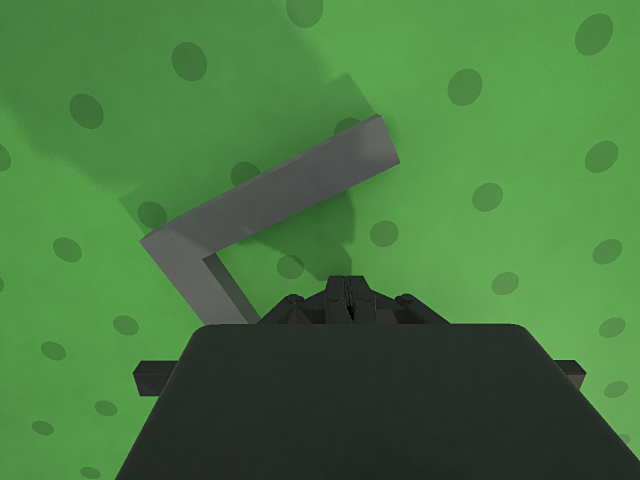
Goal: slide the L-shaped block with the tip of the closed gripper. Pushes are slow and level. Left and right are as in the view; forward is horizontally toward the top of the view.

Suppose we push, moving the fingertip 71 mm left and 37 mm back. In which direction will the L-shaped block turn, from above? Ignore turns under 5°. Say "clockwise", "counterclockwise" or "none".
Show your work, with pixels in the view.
The push goes from (345, 286) to (198, 352).
In the view, it goes mostly left.
The center of mass is at (251, 251).
The push's line passes below the center of mass.
Pushing left, below the center of mass, turns it clockwise.
Answer: clockwise

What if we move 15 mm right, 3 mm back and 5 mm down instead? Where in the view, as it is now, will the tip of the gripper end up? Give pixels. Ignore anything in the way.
(378, 287)

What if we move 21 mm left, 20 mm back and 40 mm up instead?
(292, 394)

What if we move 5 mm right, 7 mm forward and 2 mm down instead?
(357, 270)

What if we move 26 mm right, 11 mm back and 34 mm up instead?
(421, 363)

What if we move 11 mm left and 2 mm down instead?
(321, 283)
